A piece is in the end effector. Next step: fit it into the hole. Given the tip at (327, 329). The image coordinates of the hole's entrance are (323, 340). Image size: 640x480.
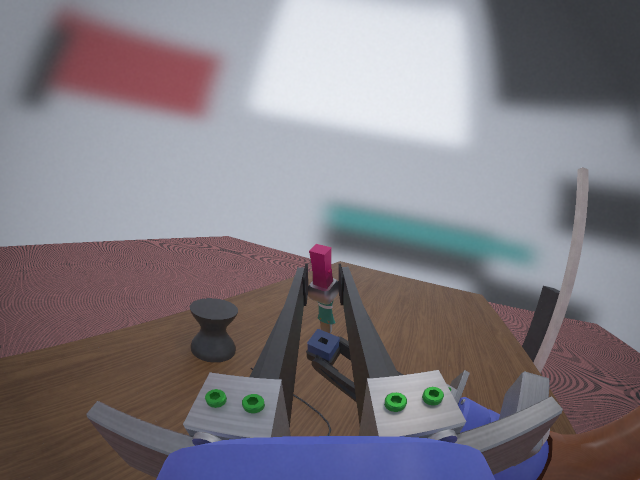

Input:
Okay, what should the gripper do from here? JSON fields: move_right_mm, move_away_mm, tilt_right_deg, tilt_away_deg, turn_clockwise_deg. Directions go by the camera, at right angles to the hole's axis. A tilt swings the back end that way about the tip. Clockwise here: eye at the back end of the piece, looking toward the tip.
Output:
{"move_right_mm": -2.7, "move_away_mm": 8.0, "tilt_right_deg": 3, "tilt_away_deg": -2, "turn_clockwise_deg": 0}
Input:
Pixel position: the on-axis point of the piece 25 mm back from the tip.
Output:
(324, 304)
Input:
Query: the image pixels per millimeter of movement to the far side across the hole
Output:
1.0
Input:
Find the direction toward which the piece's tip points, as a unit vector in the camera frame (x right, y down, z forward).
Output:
[0.07, 0.86, 0.50]
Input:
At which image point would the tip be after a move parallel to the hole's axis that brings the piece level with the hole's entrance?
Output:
(327, 348)
